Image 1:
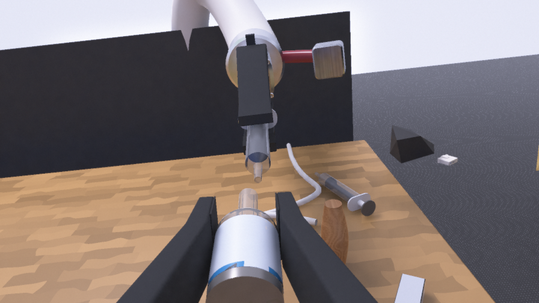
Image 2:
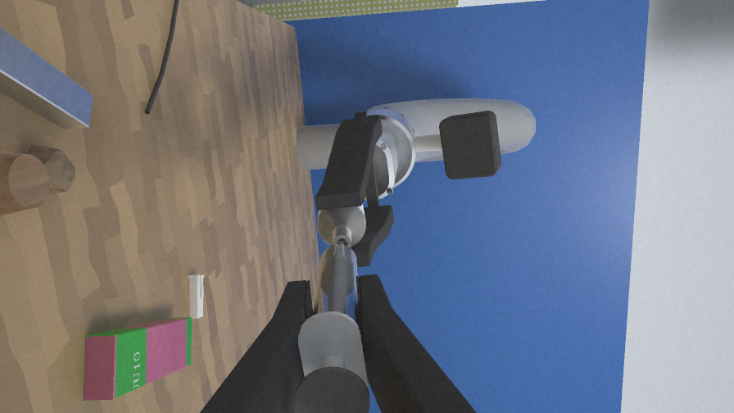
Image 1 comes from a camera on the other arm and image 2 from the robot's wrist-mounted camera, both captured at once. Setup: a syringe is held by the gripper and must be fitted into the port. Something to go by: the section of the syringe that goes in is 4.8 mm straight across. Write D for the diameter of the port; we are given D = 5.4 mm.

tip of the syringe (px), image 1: [258, 179]
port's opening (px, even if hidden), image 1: [248, 195]
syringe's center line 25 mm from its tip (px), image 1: [257, 157]
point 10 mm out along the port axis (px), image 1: [248, 184]
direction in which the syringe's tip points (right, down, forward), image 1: [0.04, 0.43, -0.90]
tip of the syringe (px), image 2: [339, 245]
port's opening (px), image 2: [342, 244]
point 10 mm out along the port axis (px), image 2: [342, 251]
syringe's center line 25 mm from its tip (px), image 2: [338, 268]
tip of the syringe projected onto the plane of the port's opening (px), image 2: [339, 234]
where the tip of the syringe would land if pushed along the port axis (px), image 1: [258, 196]
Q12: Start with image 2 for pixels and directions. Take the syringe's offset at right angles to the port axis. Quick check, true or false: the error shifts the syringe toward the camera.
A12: True
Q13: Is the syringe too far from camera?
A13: No
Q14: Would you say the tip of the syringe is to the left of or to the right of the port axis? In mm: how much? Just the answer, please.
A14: left, 1.2 mm
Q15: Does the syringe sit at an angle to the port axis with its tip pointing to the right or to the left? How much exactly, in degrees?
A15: right, 1°
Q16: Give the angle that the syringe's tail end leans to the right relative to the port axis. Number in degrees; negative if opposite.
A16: -1
